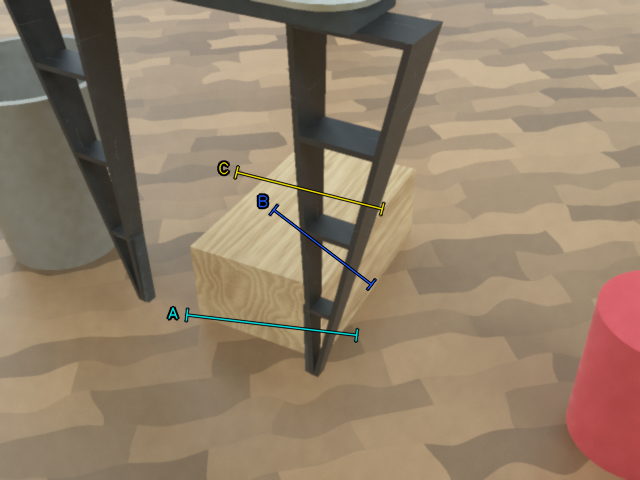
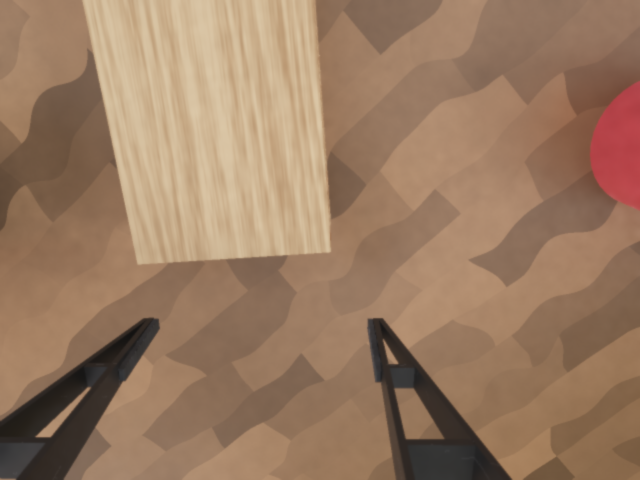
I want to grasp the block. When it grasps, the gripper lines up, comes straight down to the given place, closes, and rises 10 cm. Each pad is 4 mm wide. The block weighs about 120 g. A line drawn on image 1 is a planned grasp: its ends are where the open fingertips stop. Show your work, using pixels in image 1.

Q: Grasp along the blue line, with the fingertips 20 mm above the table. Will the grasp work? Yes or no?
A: Open fingertips: (273, 209) and (371, 284)
Way in: a finger hits the block at (268, 180).
Answer: No
